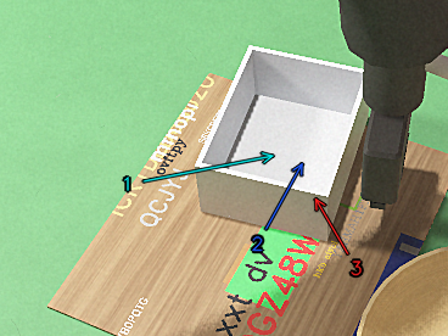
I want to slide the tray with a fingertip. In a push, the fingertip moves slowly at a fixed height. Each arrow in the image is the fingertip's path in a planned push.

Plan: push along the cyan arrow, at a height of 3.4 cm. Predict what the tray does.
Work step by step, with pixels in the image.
The push goes from (143, 181) to (272, 156).
In the image, it goes mostly right.
The center of mass is at (287, 145). Projected to the push's height, it's at (286, 136).
The push's line passes below the center of mass.
Pushing right, below the center of mass, turns it counterclockwise.
Answer: It slides, and turns counterclockwise by about 15° (seen from above).
